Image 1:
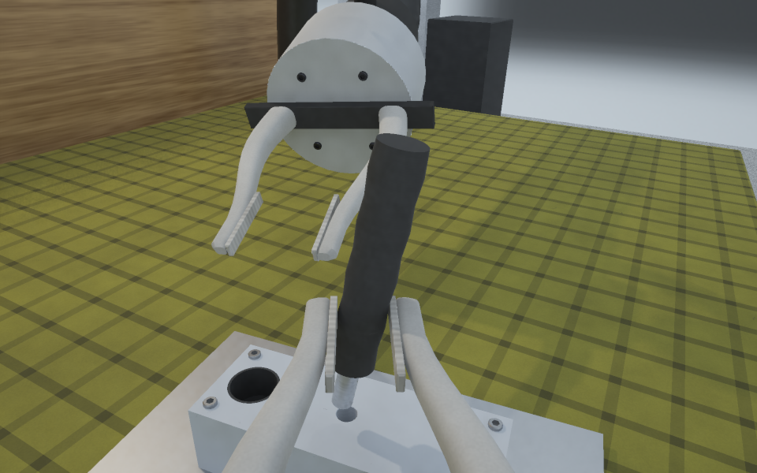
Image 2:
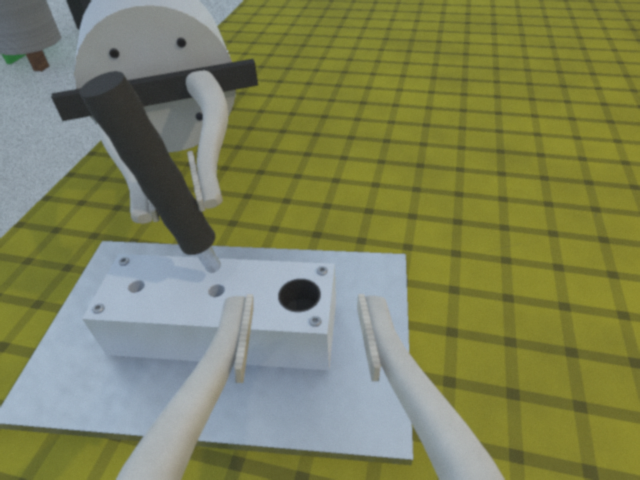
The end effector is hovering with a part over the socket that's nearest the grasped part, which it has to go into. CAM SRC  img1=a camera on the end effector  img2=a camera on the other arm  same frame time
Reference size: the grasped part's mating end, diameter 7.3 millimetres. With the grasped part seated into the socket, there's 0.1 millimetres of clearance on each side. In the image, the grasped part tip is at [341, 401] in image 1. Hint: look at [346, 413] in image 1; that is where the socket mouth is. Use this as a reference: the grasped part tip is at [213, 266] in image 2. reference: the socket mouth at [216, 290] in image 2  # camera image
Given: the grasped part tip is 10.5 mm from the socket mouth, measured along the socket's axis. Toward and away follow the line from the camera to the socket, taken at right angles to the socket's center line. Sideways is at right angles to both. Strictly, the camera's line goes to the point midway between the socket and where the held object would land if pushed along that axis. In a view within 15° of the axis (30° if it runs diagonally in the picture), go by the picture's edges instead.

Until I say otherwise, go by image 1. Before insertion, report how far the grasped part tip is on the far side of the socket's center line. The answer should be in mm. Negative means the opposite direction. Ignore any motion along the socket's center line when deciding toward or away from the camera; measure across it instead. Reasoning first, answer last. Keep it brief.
Image 1: tip at [341, 401], socket at [346, 413]
Image 2: tip at [213, 266], socket at [216, 290]
Let g be the gap along the axis, d the offset away from image 1's camera, and s the offset to the right in image 1
s ≈ -1.7 mm
In image 1 it looks 3.9 mm out along the axis: 0.7 g + 0.72 d = 3.9
In image 2 it looks 10.5 mm out along the axis: 0.67 g - 0.74 d + 0.04 s = 10.5
Solving: g = 10.5 mm, d = -4.8 mm
Final answer: -4.8
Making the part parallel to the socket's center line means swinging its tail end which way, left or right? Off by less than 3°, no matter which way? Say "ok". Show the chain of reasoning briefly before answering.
Tip at [341, 401]
50 mm back along its center line: [371, 277]
If it were straight, that would be at [341, 275]
The difference has a component of 30.2 px right
At about 3.37 px/mm, that's 30.2 / 3.37 = 9.0 mm
Its tail end leans asin(9.0 / 50) = 10° that way, so its tip points left
Final answer: left
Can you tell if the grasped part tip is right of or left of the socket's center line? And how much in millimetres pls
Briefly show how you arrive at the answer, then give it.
Tip at [341, 401], socket at [346, 413]
Gap along the axis ≈ 10.5 mm
Pushed straight in, it lands at [342, 424]
Its miss has a component of 4.9 px left
Scale that way ≈ 2.84 px/mm
Offset = 4.9 / 2.84 = 1.7 mm
Final answer: left, 1.7 mm
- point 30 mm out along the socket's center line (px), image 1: [346, 346]
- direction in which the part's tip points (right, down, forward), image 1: [-0.21, 0.88, 0.43]
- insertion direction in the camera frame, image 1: [-0.03, 0.89, 0.45]
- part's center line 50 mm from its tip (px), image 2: [163, 184]
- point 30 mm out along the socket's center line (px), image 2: [202, 244]
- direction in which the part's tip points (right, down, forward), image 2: [0.21, 0.66, 0.72]
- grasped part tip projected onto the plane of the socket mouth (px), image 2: [218, 282]
